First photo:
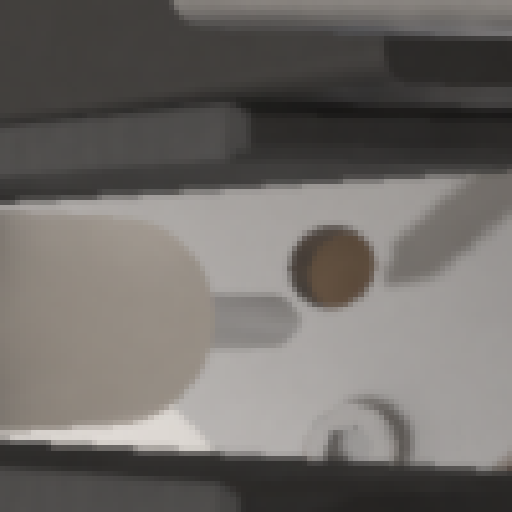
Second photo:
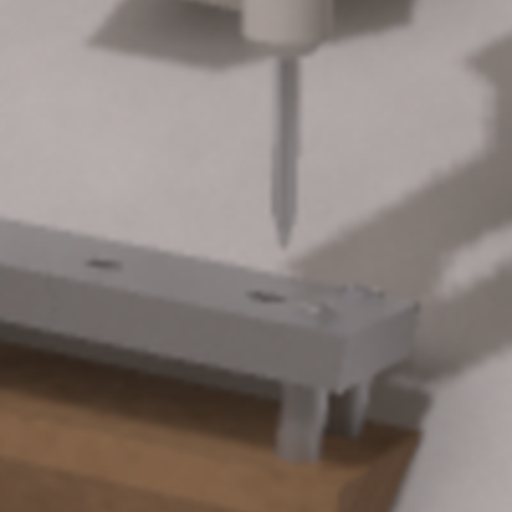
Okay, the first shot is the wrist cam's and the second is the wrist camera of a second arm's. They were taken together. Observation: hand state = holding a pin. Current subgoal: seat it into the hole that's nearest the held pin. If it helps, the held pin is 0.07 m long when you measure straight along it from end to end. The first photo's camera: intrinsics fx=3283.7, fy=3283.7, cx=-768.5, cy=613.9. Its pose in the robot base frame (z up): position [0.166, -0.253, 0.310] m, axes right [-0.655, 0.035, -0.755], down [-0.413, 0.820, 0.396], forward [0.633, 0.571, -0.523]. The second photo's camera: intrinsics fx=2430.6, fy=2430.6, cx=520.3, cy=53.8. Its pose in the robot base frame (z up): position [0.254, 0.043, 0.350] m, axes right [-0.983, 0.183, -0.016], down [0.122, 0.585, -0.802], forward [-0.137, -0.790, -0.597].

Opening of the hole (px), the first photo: [331, 267]
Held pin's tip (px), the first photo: [299, 321]
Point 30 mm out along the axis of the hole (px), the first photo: [210, 233]
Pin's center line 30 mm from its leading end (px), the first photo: [63, 321]
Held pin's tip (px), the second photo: [284, 248]
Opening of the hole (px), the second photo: [267, 297]
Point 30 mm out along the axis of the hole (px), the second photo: [304, 37]
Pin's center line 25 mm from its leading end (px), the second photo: [287, 29]
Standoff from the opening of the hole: 6.4 mm
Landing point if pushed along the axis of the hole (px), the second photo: [275, 304]
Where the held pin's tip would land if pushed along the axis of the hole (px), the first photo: [322, 325]
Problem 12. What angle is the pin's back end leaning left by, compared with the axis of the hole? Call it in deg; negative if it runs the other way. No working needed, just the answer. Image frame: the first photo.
+9.1
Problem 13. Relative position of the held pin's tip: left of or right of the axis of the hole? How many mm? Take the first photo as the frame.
Left, 0.4 mm
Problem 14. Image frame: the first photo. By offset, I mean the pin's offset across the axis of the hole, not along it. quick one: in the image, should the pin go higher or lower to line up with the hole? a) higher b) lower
a
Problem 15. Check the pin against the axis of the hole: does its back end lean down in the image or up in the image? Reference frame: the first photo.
Down
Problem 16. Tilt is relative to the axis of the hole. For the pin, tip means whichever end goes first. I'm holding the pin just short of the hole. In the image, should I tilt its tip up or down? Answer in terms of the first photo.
Down
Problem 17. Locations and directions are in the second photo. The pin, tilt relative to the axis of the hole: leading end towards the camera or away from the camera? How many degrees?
Away, 6.1 deg
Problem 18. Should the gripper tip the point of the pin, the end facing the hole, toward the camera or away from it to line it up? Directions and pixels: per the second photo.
Toward the camera
